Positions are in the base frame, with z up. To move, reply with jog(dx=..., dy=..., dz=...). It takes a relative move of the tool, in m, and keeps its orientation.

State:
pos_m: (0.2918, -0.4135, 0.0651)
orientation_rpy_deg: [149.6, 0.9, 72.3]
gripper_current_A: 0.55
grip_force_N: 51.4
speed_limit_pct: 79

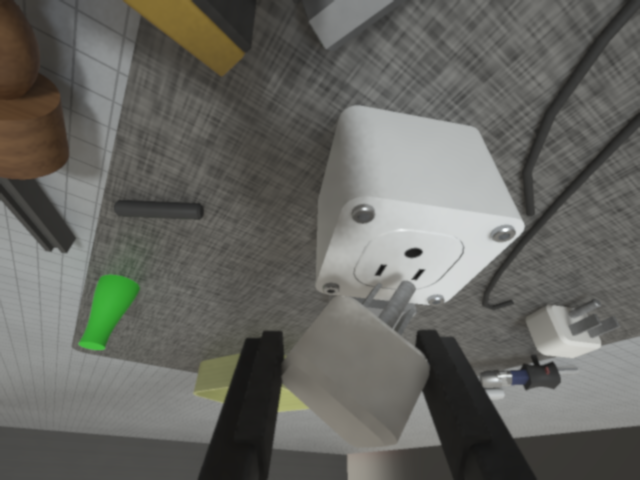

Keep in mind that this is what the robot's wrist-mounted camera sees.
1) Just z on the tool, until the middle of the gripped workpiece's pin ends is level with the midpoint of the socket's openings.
jog(dx=0.0000, dy=0.0000, dz=-0.0069)
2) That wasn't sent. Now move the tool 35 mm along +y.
jog(dx=0.0000, dy=0.0350, dz=0.0000)
